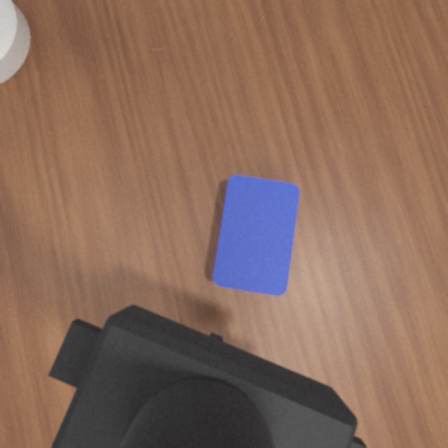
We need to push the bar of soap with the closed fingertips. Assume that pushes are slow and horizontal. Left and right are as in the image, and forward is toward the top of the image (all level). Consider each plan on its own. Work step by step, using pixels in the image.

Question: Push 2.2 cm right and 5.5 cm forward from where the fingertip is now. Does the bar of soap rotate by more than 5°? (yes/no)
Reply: Center of mass: (255, 235)
Path: (213, 342) to (243, 265)
The line of the push goes through the center of mass.
That leaves almost no lever to turn it.
Answer: no

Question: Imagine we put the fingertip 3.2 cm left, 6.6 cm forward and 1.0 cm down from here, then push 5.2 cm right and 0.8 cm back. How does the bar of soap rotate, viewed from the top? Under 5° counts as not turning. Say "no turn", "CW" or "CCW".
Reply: Center of mass: (255, 235)
Path: (173, 251) to (240, 262)
Looking along the push, its line passes 2.2 cm right of the center of mass.
Pushing on the right turns it counterclockwise.
Answer: CCW

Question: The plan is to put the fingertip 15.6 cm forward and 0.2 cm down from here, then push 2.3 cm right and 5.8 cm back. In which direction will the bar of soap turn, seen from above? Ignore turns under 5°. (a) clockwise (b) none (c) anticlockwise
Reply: Center of mass: (255, 235)
Path: (215, 136) to (245, 209)
The line of the push goes through the center of mass.
That leaves almost no lever to turn it.
Answer: b

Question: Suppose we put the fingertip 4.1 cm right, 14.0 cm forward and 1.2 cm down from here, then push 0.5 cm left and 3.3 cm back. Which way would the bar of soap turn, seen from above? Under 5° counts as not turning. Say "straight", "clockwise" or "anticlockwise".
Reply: Center of mass: (255, 235)
Path: (265, 160) to (259, 200)
The line of the push goes through the center of mass.
That leaves almost no lever to turn it.
Answer: straight

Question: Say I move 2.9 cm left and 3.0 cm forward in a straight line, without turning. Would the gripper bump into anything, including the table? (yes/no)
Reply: Path of the gripper's tip: (213, 342) to (175, 300)
Height above the table: 1.8 cm to 1.8 cm
Nothing is in the way.
Answer: no
